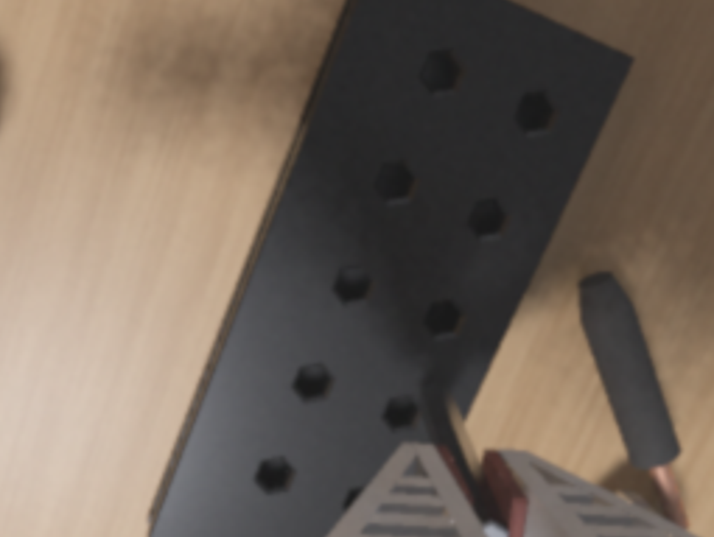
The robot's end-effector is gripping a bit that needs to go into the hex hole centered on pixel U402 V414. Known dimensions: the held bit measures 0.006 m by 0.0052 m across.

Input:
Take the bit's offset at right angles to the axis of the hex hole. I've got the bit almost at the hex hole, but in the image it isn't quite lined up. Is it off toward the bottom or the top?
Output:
top

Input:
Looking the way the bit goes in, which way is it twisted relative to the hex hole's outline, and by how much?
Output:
Counterclockwise, 18°

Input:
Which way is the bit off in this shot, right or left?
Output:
It's off to the right.

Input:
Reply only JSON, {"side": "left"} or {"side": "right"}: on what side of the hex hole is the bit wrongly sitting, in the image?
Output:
{"side": "right"}

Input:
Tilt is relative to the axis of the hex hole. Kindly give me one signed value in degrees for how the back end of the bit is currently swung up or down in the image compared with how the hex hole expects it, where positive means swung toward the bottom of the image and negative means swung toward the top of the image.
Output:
+4°

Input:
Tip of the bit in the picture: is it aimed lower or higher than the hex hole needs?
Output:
higher

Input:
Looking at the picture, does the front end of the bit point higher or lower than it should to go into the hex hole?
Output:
higher

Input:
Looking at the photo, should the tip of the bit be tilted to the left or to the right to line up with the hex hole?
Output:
To the left.
